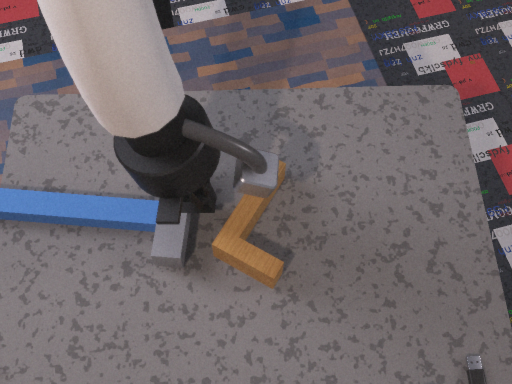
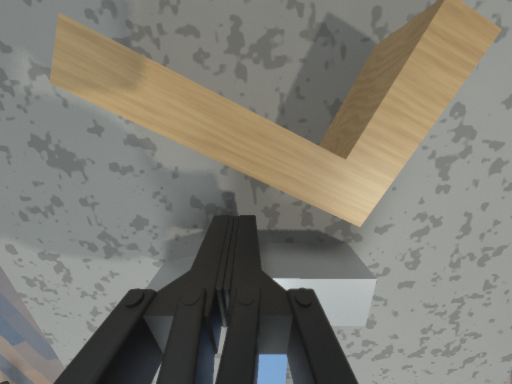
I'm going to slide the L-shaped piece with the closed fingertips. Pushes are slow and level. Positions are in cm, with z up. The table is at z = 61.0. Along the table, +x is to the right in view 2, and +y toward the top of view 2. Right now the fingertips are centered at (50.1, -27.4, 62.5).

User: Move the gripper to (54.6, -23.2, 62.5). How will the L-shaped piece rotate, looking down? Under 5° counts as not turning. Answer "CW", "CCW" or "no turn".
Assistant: CCW

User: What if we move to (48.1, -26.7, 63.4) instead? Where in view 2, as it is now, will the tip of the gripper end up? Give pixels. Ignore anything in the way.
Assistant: (184, 228)

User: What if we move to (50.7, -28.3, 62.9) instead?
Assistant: (247, 254)

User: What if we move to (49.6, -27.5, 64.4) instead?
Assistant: (215, 259)

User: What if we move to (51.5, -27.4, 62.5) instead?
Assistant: (264, 233)

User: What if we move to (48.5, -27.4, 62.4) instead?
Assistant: (203, 232)

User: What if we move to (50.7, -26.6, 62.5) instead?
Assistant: (247, 216)
